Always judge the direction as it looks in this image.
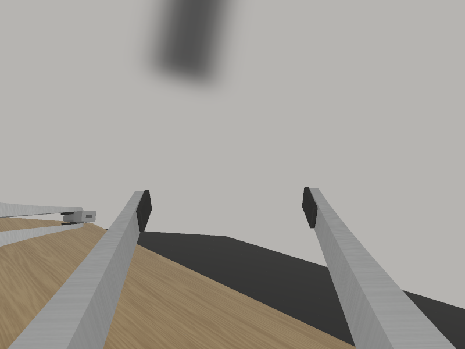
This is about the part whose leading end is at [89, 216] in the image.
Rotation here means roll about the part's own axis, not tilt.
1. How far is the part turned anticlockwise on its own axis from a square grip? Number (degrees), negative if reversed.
-7
